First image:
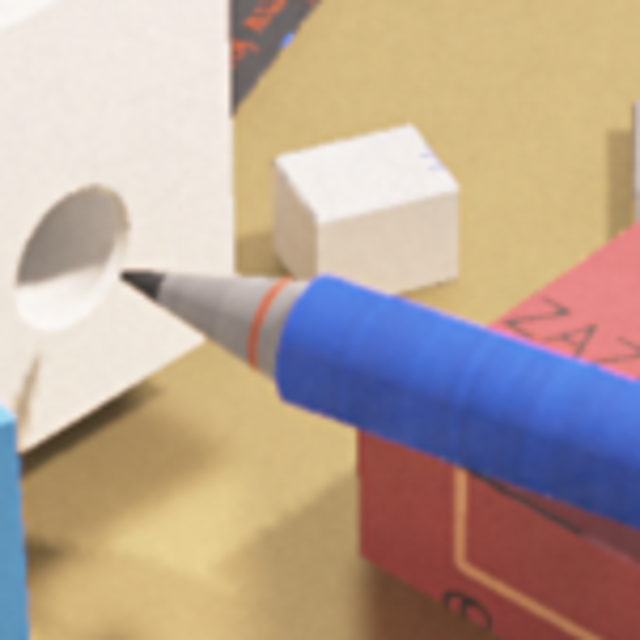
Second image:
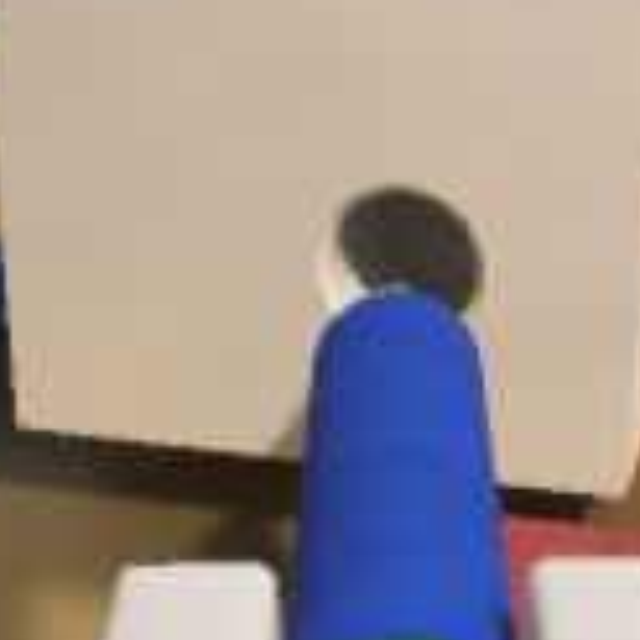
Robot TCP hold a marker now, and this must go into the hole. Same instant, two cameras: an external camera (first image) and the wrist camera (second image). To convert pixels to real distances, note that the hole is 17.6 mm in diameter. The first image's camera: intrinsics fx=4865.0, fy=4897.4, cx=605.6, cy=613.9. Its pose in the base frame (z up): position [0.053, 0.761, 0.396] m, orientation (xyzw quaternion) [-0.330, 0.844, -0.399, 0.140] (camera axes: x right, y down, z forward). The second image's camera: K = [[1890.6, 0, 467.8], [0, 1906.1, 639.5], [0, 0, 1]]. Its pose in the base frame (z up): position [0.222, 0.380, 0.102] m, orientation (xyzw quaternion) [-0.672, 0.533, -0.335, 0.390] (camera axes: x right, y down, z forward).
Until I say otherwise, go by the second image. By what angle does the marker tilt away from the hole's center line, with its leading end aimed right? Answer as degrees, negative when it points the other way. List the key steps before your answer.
Leading end at (395, 287)
50 mm back along its center line: (398, 466)
If it were straight, that would be at (259, 455)
The difference has a component of 134.4 px right
At about 10.97 px/mm, that's 134.4 / 10.97 = 12.3 mm
Its tail end leans asin(12.3 / 50) = 14° that way, so its leading end points left
=> -14
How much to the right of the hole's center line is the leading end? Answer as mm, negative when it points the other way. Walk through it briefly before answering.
Leading end at (395, 287), hole at (400, 270)
Gap along the axis ≈ 7.5 mm
Pushed straight in, it lands at (411, 267)
Its miss has a component of 11.6 px right
Scale that way ≈ 8.48 px/mm
Offset = 11.6 / 8.48 = 1.4 mm
=> +1.4
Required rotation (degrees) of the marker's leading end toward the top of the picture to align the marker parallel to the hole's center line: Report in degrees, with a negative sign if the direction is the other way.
-1
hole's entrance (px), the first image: (73, 257)
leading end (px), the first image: (122, 274)
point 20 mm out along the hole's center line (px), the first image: (184, 323)
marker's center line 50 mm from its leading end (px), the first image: (472, 396)
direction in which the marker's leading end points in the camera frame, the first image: [-0.88, -0.32, 0.34]
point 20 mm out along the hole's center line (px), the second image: (354, 325)
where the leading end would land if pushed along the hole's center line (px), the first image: (80, 249)
